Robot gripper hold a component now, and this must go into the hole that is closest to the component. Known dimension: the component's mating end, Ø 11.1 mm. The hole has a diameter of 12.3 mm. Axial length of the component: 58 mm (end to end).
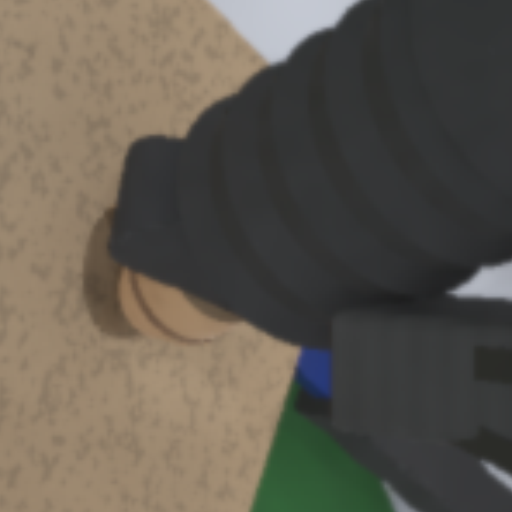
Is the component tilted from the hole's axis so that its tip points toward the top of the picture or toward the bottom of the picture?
Down
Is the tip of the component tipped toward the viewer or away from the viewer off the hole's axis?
Away
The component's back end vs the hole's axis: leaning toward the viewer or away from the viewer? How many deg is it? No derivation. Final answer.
Toward, 16°
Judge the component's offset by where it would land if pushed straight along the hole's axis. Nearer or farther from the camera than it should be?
nearer
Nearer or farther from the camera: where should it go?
farther
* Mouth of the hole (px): (131, 270)
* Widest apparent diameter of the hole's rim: 137 px
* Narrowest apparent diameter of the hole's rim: 88 px
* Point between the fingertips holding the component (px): (388, 116)
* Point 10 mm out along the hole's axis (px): (219, 276)
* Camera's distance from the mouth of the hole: 16.6 cm
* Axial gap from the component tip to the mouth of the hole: 4 mm
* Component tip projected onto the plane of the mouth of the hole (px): (116, 296)
